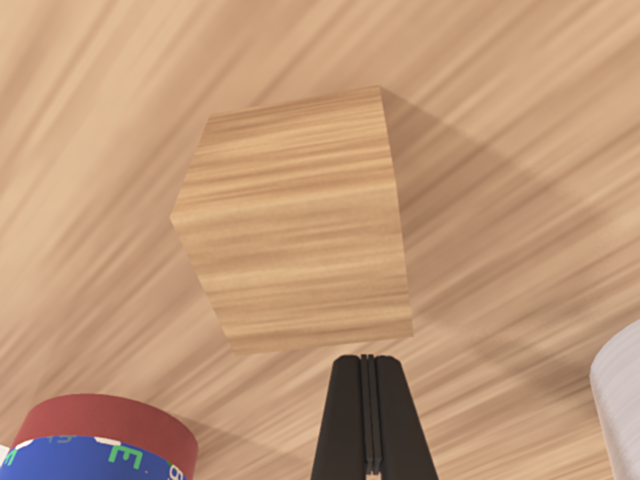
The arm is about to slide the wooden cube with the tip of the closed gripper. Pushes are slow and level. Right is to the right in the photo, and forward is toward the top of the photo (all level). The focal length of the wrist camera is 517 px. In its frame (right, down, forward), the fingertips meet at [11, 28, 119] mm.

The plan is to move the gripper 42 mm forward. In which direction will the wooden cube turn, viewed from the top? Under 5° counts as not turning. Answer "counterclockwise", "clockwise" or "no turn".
counterclockwise

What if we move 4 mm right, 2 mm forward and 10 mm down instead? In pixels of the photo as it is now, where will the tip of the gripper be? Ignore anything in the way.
[381, 321]

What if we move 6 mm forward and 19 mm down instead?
[363, 285]

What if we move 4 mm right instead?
[382, 360]
